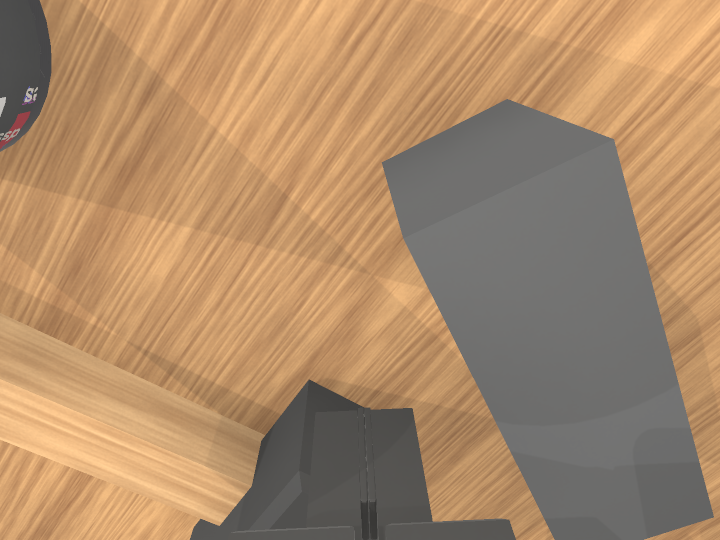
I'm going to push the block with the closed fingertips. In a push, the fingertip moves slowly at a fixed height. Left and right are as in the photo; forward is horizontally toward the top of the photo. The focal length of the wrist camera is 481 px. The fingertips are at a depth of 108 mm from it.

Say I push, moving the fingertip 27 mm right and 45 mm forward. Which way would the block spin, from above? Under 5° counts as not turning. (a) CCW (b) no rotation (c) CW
c

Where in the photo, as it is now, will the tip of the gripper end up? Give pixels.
[510, 239]

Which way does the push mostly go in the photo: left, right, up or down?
up

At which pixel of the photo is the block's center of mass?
[536, 327]

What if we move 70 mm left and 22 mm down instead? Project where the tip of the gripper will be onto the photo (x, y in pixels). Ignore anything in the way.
[95, 369]

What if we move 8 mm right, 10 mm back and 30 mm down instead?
[387, 377]

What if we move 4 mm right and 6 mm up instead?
[385, 445]
